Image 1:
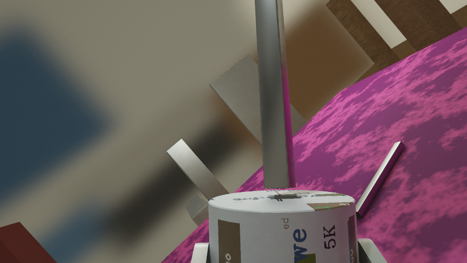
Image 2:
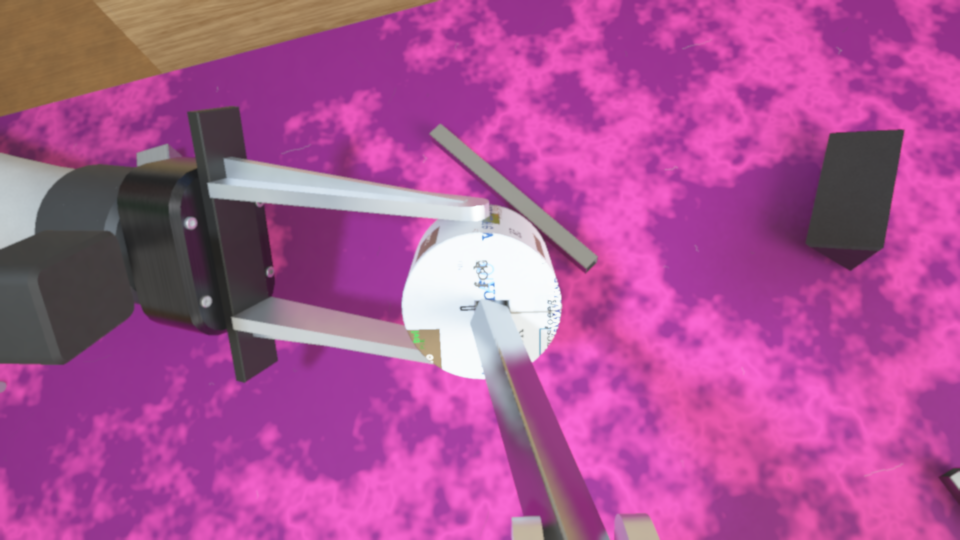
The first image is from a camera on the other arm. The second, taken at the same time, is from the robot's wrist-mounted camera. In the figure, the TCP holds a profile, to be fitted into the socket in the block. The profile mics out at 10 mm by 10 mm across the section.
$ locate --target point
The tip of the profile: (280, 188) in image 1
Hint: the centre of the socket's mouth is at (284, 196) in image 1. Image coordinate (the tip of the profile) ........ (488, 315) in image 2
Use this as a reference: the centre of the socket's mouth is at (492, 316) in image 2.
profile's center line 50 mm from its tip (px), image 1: (272, 66)
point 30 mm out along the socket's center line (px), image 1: (281, 119)
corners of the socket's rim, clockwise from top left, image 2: (475, 301), (508, 300), (509, 330), (476, 331)
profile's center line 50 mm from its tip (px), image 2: (518, 397)
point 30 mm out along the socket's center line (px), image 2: (494, 359)
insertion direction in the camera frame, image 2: [-0.01, -0.34, 0.94]
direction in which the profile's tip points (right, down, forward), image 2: [-0.15, -0.34, 0.93]
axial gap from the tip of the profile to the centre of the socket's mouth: 3.3 mm
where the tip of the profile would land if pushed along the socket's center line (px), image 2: (488, 311)
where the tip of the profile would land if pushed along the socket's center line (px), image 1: (280, 197)
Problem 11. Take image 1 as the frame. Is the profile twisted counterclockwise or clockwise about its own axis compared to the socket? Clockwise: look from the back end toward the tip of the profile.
clockwise
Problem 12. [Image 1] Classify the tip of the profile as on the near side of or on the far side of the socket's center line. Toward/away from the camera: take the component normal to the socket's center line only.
near side
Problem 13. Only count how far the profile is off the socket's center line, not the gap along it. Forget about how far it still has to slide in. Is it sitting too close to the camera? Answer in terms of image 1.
Yes
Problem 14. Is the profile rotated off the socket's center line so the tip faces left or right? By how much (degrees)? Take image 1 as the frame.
right, 1 degree
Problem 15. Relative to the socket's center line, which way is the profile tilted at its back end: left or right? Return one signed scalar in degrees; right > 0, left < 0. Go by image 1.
-1
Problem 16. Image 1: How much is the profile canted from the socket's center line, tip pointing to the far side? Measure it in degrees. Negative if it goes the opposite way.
-8
